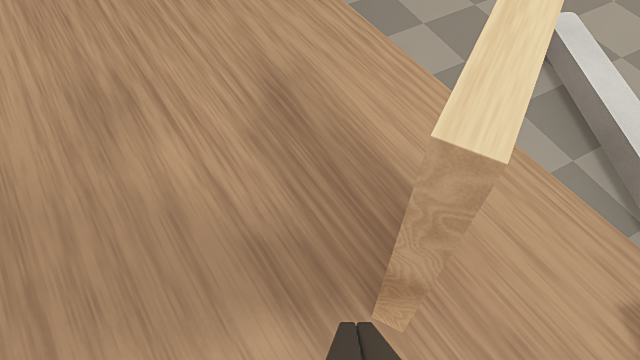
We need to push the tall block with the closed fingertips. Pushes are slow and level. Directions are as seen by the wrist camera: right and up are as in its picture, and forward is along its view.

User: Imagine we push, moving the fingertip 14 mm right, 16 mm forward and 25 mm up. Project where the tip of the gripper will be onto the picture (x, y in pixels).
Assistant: (389, 253)

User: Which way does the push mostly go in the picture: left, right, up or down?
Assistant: up

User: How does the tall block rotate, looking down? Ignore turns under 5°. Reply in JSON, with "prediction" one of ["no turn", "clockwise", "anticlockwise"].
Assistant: {"prediction": "clockwise"}

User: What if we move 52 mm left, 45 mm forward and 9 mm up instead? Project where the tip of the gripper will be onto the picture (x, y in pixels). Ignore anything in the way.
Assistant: (228, 276)

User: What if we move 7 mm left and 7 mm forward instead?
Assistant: (335, 328)

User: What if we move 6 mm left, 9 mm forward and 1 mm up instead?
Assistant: (337, 322)

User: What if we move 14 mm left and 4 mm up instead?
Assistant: (314, 325)

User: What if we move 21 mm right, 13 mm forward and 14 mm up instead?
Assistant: (409, 283)

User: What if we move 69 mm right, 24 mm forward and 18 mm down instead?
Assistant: (526, 359)
